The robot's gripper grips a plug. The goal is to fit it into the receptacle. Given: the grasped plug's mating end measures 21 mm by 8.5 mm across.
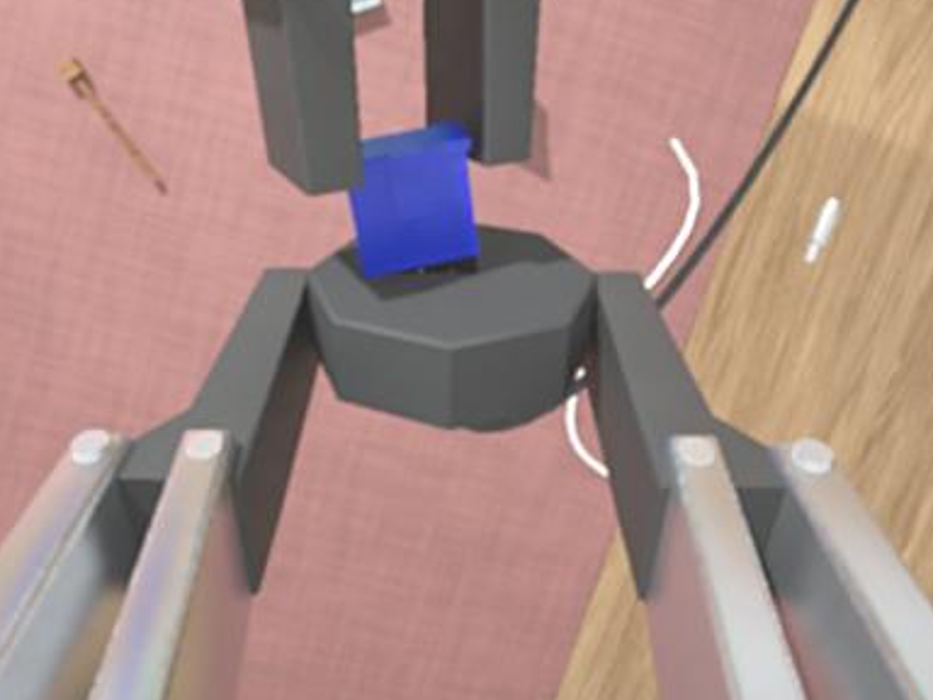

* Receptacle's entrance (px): (420, 263)
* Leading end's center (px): (418, 256)
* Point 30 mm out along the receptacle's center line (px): (419, 106)
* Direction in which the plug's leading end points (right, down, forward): [0.13, 0.86, 0.50]
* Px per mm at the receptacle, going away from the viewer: 2.2
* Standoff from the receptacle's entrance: 2.7 mm
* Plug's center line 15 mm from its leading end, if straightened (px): (418, 178)
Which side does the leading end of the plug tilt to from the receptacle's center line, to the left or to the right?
Right
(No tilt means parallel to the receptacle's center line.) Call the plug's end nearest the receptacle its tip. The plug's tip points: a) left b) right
b
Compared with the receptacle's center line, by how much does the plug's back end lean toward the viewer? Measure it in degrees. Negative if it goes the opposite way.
6
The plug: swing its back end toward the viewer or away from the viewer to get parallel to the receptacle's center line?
Away
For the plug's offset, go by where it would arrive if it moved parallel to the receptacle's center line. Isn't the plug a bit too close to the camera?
Yes
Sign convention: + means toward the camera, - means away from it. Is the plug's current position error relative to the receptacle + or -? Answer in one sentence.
The error is +.
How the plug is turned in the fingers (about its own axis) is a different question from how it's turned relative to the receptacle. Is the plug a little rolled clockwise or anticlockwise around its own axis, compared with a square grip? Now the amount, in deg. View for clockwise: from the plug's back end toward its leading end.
17 degrees clockwise
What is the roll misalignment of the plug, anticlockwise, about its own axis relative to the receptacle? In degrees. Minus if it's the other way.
12
